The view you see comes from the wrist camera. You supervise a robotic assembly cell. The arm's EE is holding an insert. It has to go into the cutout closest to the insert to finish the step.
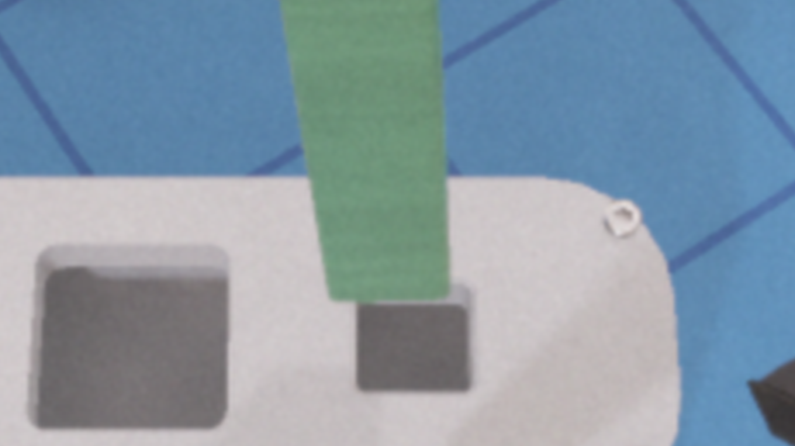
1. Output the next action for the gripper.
Tilt the insert's back end 5° right and 7° to the near side, pivoting on its leading end. Move the insert 3.6 mm right and 2.5 mm to the near side. Then push it straight in.
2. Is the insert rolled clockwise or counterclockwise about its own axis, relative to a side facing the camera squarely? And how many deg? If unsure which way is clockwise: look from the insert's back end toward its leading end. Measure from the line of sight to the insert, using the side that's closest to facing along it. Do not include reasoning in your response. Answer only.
Clockwise, 5°
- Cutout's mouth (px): (414, 335)
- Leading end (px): (388, 247)
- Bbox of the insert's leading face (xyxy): [326, 192, 451, 303]
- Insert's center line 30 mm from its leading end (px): (372, 84)
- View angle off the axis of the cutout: 20°
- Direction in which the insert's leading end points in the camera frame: [0.07, 0.48, 0.87]
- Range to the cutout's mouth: 22.3 cm
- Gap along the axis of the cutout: 20.2 mm
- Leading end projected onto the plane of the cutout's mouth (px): (384, 313)
